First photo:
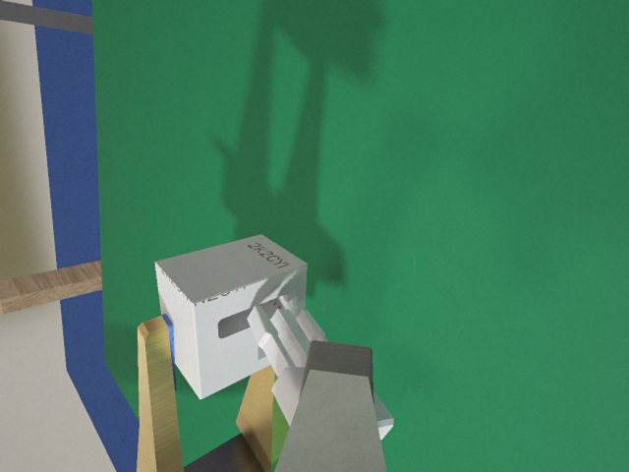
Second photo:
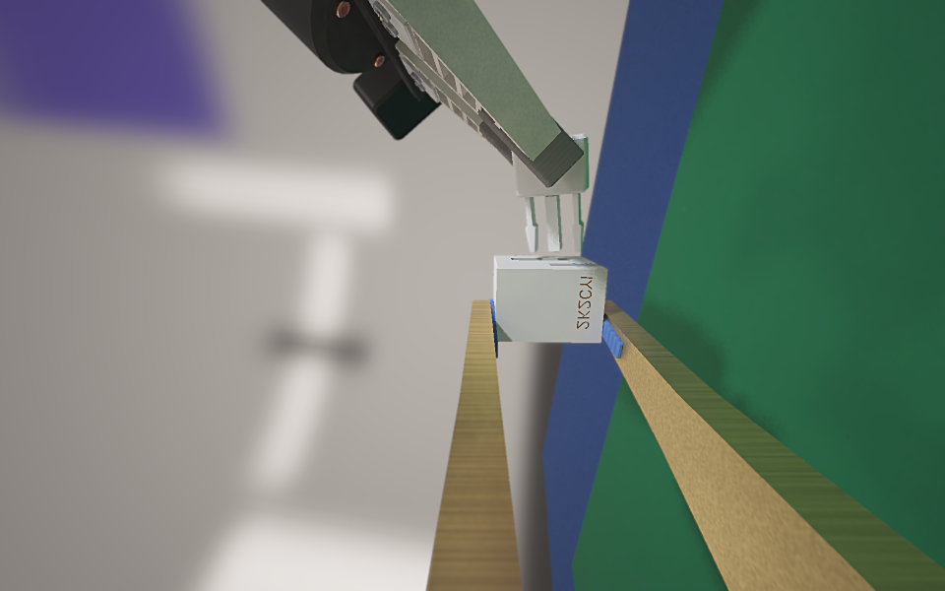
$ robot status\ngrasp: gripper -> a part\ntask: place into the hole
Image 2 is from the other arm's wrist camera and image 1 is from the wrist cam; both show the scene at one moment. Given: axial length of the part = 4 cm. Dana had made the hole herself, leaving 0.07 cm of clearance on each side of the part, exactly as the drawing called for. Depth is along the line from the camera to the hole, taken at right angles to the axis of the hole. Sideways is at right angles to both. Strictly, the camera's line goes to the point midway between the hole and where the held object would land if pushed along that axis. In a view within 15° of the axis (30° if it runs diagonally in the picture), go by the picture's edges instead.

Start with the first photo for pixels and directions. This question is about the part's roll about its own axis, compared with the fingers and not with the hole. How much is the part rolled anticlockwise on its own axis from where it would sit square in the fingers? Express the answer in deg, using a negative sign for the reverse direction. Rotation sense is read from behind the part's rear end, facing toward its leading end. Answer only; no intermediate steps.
-24
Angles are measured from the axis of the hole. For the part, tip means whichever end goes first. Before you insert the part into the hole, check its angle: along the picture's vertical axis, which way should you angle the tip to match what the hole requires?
Down
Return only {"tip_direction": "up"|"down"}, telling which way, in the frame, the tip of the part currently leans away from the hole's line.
{"tip_direction": "up"}
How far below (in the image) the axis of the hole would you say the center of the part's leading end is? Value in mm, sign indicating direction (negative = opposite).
-5
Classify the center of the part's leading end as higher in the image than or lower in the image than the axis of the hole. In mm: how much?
Higher, 5 mm
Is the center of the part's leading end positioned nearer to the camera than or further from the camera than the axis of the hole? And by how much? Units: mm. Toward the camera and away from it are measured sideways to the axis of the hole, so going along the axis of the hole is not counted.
Further, 3 mm
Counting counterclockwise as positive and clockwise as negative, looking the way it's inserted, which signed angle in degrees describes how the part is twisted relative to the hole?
-24°
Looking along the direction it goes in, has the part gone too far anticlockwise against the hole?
No
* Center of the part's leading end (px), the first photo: x=278, y=314
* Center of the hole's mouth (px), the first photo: x=254, y=315
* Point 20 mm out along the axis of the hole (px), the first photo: x=297, y=355
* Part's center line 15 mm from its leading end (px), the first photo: x=302, y=354
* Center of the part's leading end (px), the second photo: x=555, y=250
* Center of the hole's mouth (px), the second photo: x=540, y=259
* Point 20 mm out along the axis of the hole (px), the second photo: x=542, y=206
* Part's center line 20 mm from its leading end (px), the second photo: x=552, y=197
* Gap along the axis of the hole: 3 mm
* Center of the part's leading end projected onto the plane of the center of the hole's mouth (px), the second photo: x=555, y=259
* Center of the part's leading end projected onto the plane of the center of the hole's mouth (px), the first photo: x=271, y=308
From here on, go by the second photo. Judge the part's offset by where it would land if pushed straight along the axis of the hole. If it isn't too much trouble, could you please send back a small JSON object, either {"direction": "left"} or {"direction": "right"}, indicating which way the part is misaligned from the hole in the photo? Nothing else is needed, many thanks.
{"direction": "right"}
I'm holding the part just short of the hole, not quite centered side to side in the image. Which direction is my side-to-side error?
Rightward.
